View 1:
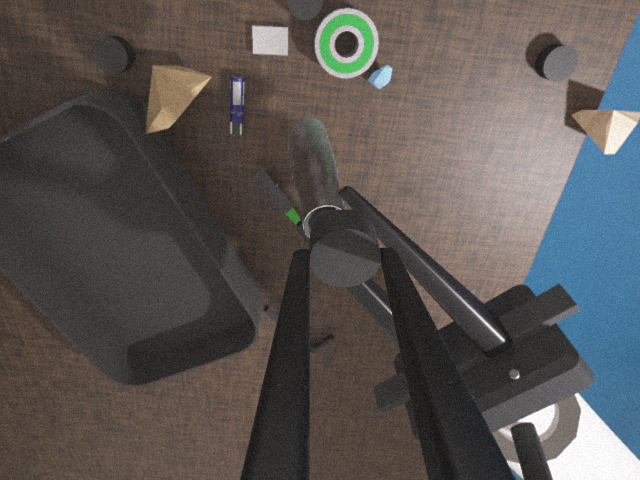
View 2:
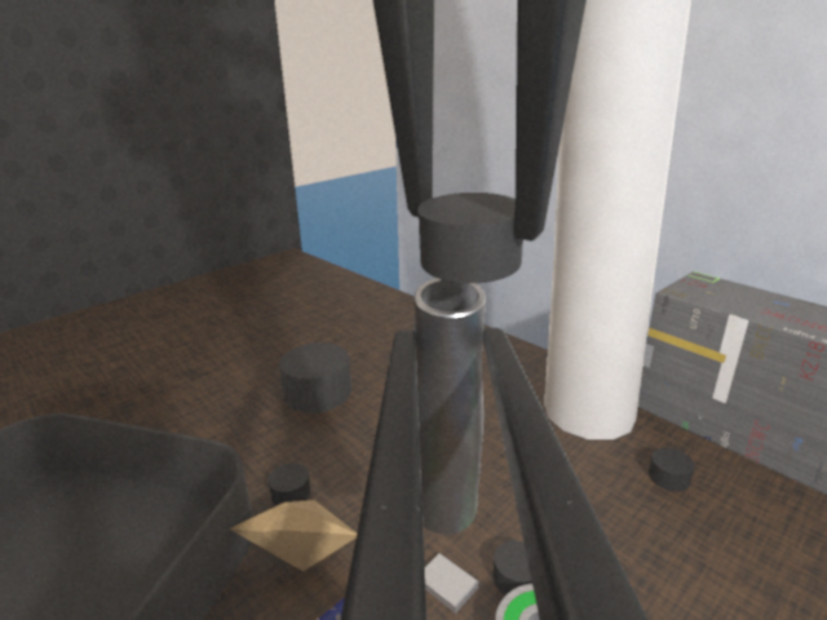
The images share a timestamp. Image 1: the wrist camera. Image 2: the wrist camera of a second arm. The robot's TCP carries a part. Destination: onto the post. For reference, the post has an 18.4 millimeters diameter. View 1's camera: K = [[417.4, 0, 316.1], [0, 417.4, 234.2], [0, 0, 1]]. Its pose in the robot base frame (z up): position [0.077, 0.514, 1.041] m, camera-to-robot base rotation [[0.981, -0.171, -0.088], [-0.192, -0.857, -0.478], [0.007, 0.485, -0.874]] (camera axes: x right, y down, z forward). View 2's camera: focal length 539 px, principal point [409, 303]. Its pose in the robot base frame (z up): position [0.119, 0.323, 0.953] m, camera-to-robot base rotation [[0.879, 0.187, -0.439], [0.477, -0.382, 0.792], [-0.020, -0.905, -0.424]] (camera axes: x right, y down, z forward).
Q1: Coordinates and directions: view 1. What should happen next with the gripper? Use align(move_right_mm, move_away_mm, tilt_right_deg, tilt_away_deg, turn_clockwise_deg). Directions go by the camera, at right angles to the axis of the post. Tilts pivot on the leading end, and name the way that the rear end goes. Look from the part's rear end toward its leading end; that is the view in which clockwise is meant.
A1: align(-5.0, 0.5, 4, 5, 0)

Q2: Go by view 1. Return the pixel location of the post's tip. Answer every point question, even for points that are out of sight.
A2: [326, 225]

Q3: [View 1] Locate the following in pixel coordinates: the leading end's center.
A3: [342, 237]

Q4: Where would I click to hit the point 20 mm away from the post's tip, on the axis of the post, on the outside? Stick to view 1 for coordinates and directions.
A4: [333, 257]

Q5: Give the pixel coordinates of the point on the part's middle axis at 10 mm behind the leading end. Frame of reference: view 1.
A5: [344, 253]

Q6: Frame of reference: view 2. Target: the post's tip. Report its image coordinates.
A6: [449, 295]

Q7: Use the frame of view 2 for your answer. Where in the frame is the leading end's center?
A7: [470, 262]

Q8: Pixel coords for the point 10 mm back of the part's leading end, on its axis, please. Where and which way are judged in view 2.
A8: [470, 223]

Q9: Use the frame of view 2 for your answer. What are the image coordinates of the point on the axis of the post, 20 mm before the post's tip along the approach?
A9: [451, 224]

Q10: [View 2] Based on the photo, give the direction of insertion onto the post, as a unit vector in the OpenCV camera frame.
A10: [0.02, 0.83, 0.56]

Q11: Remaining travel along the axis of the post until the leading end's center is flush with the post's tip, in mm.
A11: 10.6 mm

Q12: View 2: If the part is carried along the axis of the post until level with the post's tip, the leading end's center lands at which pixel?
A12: [468, 298]

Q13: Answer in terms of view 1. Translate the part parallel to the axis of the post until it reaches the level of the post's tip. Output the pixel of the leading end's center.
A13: [338, 221]

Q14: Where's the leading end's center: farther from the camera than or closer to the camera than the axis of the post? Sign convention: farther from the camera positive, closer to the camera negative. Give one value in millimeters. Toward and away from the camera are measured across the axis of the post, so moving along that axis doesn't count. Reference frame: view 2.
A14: -1.3

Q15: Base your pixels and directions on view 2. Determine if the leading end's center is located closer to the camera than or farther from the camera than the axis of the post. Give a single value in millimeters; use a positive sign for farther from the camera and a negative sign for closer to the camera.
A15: -1.3

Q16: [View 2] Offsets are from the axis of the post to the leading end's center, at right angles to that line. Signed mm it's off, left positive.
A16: -4.8 mm
